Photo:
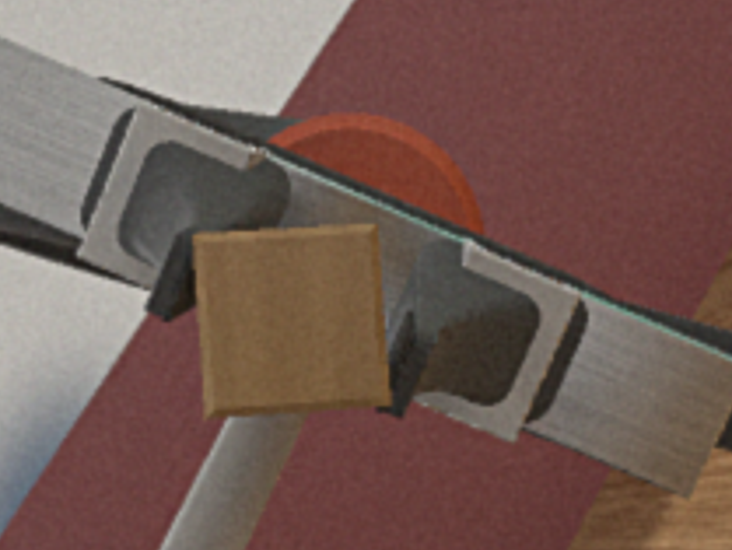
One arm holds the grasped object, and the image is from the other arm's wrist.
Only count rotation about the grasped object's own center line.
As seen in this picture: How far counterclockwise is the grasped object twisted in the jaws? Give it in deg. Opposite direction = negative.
27
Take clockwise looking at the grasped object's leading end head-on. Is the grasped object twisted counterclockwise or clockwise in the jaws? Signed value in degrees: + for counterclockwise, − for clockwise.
27
